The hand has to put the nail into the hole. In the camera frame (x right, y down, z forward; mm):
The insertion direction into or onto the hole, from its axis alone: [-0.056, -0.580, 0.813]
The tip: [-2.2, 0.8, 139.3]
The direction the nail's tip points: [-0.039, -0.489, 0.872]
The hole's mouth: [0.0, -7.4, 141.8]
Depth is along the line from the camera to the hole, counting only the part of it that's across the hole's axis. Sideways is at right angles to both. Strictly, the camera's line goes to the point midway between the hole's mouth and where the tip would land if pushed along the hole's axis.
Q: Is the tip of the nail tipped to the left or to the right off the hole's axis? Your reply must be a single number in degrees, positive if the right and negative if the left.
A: 1

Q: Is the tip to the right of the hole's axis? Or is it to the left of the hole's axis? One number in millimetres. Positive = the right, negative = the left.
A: -3

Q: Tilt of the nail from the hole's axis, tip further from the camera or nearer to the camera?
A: further

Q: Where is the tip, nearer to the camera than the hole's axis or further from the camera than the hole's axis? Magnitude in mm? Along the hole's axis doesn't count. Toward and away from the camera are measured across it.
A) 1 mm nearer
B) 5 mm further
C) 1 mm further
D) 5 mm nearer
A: B
